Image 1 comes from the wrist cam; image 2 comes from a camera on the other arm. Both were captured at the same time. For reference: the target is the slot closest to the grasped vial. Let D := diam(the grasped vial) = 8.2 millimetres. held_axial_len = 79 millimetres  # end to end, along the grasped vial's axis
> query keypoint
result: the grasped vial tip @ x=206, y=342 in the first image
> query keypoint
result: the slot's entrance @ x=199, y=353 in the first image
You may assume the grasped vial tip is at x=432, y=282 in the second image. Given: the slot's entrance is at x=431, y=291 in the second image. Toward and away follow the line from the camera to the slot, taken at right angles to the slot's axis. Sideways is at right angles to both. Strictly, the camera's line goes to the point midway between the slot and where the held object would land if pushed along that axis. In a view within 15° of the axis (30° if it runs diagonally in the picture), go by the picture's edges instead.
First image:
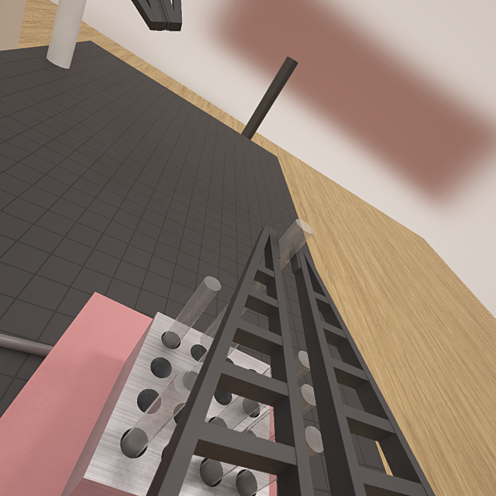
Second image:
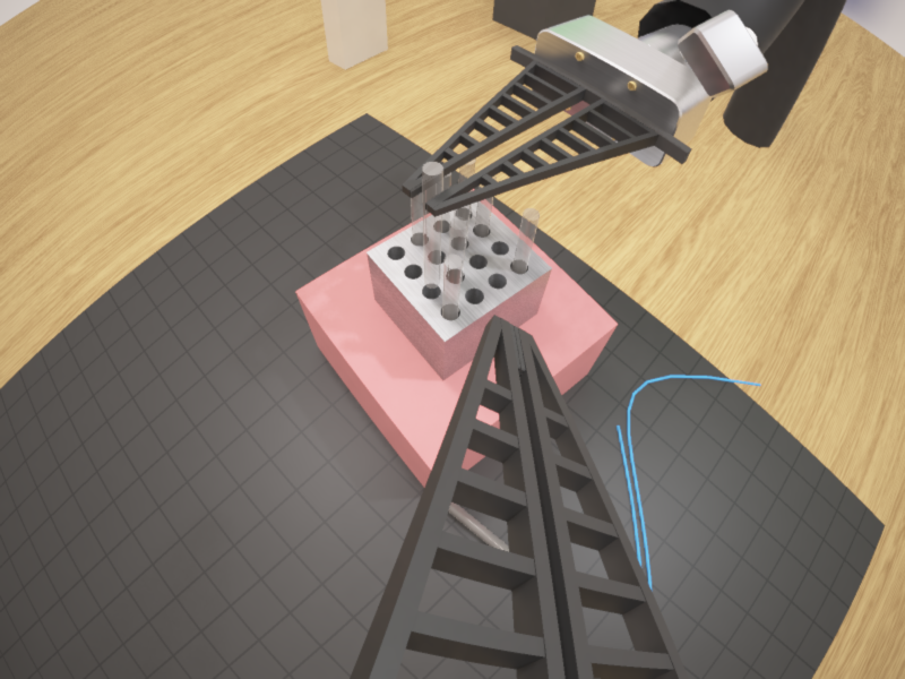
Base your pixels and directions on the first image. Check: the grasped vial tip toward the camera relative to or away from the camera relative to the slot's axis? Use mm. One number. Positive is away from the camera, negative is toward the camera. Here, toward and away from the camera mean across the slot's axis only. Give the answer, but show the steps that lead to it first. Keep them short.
The first image: bottom at x=206, y=342, slot at x=199, y=353
The second image: bottom at x=432, y=282, slot at x=431, y=291
Let g be the gap along the axis, d the offset away from the first image's camera, and s the offset to the right in the first image
s ≈ -0.6 mm
In the first image it looks 5.9 mm out along the axis: 0.67 g + 0.74 d = 5.9
In the second image it looks 0.4 mm across the axis (right is positive): -0.96 d - 0.27 s = 0.4
Solving: g = 9.1 mm, d = -0.2 mm
=> -0.2
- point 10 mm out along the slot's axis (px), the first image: x=209, y=342
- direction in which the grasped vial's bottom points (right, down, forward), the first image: [-0.53, 0.71, 0.47]
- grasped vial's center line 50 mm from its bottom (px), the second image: x=432, y=216
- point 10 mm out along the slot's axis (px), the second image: x=431, y=280
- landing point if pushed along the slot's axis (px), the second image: x=432, y=292
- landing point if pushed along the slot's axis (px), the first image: x=198, y=352
